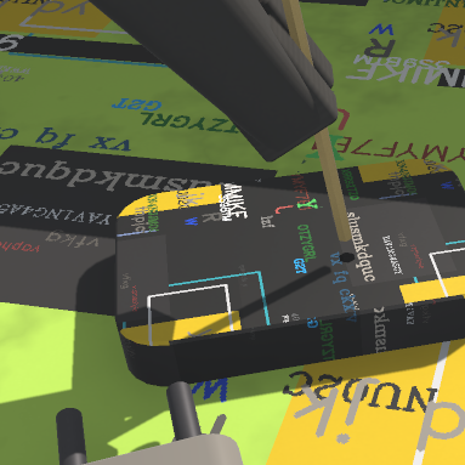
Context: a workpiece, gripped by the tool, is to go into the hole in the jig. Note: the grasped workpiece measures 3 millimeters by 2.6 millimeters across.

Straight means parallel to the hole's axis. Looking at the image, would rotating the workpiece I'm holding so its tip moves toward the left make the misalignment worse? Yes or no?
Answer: No
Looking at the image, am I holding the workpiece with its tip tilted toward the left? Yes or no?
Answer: No
